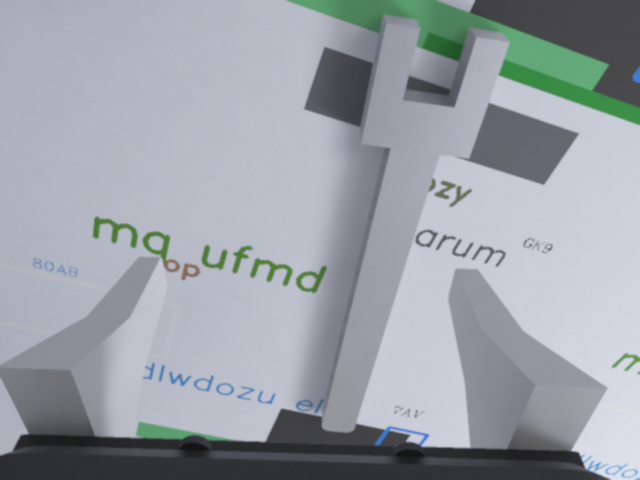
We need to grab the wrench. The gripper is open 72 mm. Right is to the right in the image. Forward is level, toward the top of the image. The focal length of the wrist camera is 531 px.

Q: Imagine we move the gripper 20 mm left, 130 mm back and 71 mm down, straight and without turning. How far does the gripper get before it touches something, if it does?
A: About 118 mm

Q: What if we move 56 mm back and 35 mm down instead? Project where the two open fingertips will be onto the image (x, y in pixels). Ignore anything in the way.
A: (215, 325) and (411, 332)

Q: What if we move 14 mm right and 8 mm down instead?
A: (226, 251) and (499, 261)

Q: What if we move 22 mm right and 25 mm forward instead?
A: (244, 187) and (567, 200)

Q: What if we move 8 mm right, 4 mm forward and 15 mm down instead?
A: (204, 224) and (471, 235)
